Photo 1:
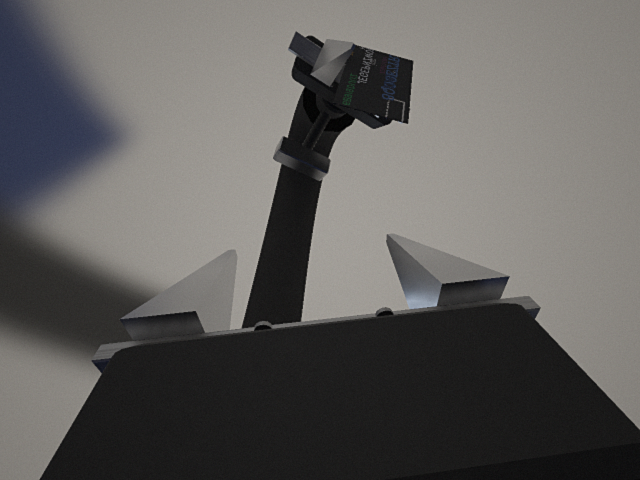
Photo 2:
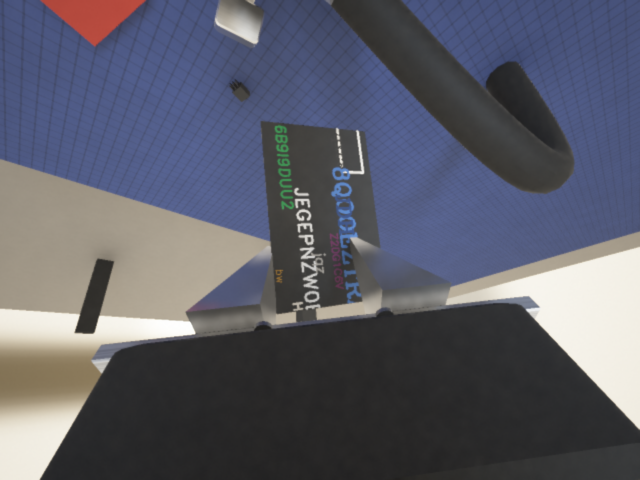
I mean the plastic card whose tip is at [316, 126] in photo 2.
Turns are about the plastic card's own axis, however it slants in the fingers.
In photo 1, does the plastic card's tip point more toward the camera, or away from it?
toward
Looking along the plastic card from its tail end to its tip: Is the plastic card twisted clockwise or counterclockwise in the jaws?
clockwise
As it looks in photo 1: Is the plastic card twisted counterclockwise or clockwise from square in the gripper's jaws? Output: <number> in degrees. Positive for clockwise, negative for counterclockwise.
-18
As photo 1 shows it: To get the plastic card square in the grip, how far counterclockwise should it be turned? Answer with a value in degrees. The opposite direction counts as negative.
-18
